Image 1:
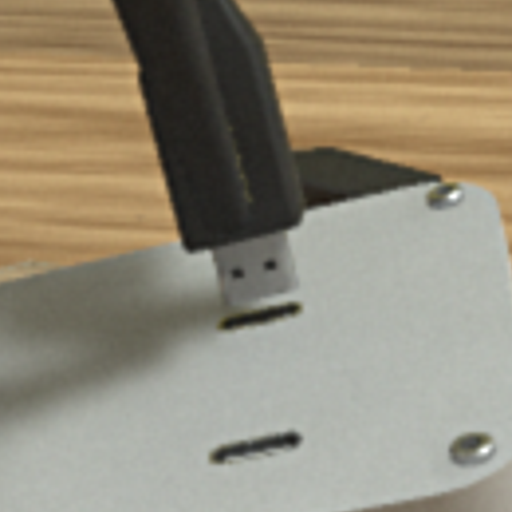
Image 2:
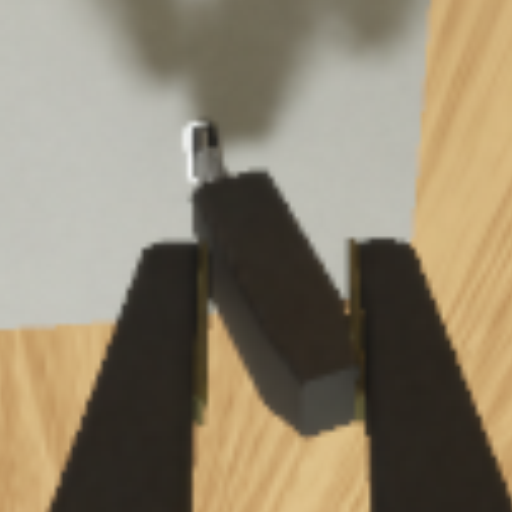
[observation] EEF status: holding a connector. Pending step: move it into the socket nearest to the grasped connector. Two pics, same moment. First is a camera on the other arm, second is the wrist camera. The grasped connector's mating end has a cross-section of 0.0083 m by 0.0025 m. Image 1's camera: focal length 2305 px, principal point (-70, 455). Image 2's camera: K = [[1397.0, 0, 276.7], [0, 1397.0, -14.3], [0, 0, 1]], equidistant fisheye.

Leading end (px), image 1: (262, 296)
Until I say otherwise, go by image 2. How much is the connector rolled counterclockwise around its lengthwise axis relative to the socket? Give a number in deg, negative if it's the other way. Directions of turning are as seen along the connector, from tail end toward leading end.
0
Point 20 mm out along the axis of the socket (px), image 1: (212, 152)
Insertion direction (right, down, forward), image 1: [0.32, 0.82, 0.47]
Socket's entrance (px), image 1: (260, 317)
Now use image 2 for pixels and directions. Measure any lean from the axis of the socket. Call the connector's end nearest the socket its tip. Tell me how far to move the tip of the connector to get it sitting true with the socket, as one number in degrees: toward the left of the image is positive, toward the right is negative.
-16°
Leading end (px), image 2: (206, 175)
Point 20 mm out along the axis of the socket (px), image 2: (220, 298)
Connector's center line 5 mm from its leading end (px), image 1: (251, 251)
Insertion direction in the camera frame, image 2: [-0.11, -0.60, 0.79]
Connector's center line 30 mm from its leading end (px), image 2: (321, 387)
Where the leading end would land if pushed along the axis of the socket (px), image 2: (204, 159)
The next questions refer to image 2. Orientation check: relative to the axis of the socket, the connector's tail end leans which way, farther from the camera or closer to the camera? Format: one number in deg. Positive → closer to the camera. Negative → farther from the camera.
1
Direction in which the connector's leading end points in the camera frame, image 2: [-0.38, -0.54, 0.75]
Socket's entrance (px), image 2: (204, 153)
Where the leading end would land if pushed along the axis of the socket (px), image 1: (268, 315)
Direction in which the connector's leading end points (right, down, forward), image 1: [0.28, 0.93, 0.23]
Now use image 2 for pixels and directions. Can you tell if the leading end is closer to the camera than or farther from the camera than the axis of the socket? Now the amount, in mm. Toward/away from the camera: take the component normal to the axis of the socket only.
Farther, 0.9 mm
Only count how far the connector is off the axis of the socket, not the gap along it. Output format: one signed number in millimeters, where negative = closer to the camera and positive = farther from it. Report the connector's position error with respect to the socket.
0.9
